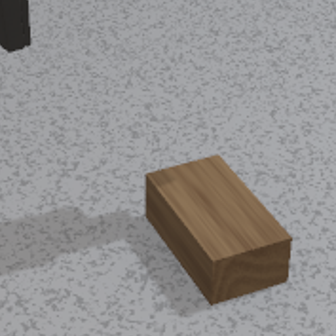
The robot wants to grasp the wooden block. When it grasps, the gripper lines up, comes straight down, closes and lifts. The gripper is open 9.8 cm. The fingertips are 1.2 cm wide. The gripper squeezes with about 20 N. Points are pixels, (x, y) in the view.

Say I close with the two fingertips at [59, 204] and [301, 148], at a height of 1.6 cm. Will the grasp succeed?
Yes.
